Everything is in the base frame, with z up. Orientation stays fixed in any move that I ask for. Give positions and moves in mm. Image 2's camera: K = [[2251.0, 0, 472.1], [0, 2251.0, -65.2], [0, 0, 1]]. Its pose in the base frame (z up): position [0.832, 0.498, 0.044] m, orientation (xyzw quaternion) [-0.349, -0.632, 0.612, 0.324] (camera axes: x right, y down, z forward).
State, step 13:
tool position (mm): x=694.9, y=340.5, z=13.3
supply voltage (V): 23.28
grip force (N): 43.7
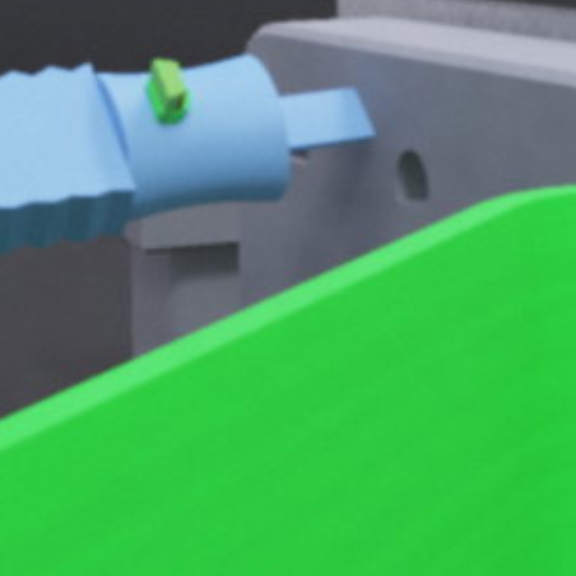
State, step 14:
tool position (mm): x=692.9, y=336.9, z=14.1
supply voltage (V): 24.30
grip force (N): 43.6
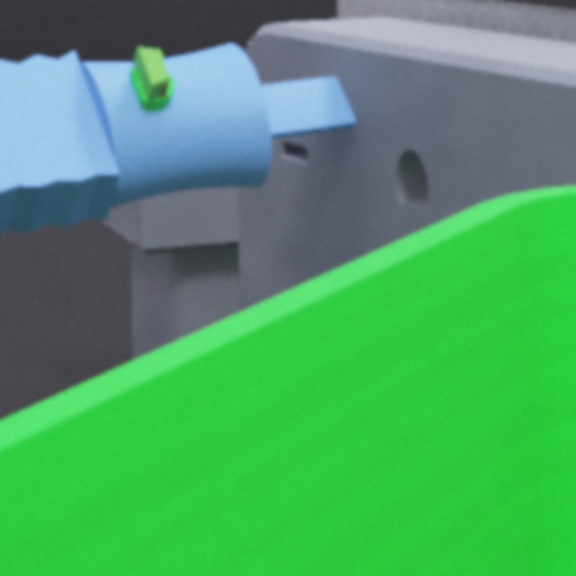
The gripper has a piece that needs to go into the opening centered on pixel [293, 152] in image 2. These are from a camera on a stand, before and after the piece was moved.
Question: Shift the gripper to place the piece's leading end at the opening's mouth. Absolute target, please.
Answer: x=686.1, y=324.9, z=7.4
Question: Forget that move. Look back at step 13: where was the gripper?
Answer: x=694.9, y=340.5, z=13.3
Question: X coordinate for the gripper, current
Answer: 692.9 mm
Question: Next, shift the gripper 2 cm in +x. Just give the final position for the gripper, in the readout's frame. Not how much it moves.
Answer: x=712.9, y=336.9, z=14.1
